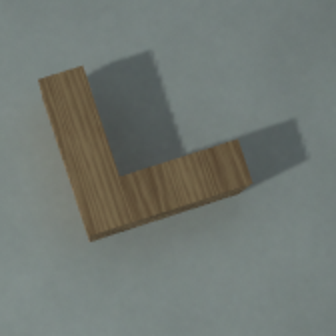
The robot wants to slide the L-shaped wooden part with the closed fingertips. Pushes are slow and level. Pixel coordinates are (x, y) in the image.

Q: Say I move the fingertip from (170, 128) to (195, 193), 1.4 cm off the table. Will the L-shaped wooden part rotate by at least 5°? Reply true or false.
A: true
